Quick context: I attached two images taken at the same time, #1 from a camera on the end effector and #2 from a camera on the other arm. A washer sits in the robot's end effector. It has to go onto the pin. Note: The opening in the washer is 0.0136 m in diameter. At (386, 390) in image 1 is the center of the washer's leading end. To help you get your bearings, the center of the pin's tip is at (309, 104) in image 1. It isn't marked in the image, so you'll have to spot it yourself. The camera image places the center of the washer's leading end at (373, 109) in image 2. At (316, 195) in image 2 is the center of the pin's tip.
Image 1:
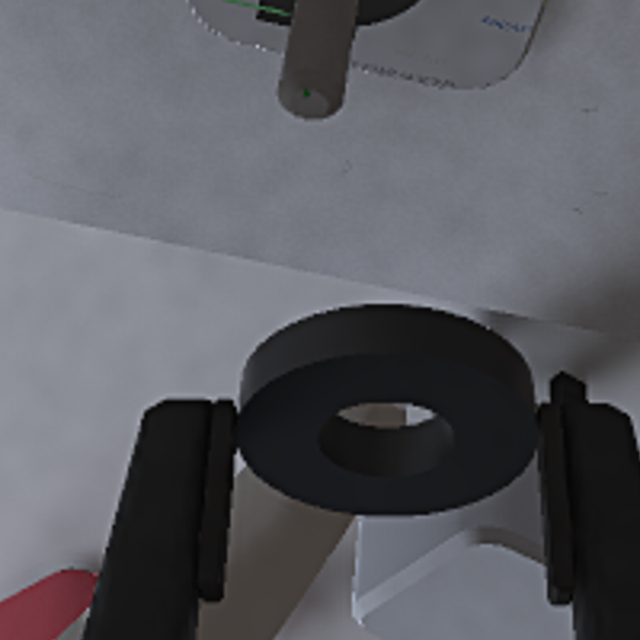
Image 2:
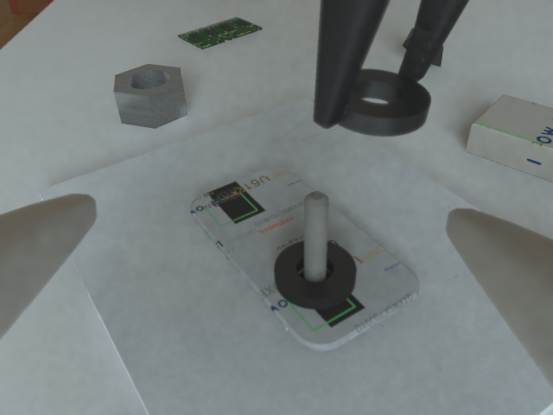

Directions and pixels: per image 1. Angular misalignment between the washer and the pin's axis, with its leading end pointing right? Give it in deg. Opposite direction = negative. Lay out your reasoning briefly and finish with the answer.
Leading end at (386, 390)
10 mm back along its center line: (386, 483)
If it were straight, that would be at (379, 480)
The difference has a component of 7.0 px right
At about 10.47 px/mm, that's 7.0 / 10.47 = 0.7 mm
Its rear end leans asin(0.7 / 10) = 4° that way, so its leading end points left
Answer: -4

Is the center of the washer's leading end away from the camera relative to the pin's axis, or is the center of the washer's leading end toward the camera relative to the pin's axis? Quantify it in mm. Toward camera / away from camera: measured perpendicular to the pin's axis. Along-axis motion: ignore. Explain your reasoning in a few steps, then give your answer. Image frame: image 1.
Image 1: leading end at (386, 390), pin at (309, 104)
Image 2: leading end at (373, 109), pin at (316, 195)
Let g be the gap along the axis, d the offset away from image 1's camera, and s the offset to the right in image 1
s ≈ 12.2 mm
In image 1 it looks 27.1 mm out along the axis: 0.68 g + 0.73 d - 0.04 s = 27.1
In image 2 it looks 24.7 mm out along the axis: 0.79 g - 0.44 d + 0.43 s = 24.7
Solving: g = 30.1 mm, d = 9.8 mm
Answer: Away, 9.8 mm

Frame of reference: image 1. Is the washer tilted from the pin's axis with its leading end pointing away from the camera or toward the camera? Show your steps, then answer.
If it were straight, the washer would be seen about 54° from end-on
It's seen about 58° from end-on
Its rear end leans 58 - 54 = 4° away from the camera, so its leading end points toward the camera
Answer: Toward

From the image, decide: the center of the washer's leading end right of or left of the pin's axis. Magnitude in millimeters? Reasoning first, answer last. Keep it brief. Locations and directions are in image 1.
Leading end at (386, 390), pin at (309, 104)
Gap along the axis ≈ 30.2 mm
Pushed straight on, it lands at (403, 177)
Its miss has a component of 102.8 px right
Scale that way ≈ 8.41 px/mm
Offset = 102.8 / 8.41 = 12.2 mm
Answer: Right, 12.2 mm
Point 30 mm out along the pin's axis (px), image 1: (273, 311)
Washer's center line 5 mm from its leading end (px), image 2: (376, 93)
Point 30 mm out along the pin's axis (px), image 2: (318, 112)
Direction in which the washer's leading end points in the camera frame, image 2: [-0.05, 0.77, 0.63]
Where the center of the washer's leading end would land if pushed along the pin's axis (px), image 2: (365, 193)

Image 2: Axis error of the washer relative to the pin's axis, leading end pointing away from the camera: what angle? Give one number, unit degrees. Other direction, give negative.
-1

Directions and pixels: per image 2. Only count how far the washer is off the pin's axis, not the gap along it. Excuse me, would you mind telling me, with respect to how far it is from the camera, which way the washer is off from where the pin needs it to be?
Too far from the camera

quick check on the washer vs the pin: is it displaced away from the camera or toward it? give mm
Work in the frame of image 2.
away from the camera, 2.5 mm
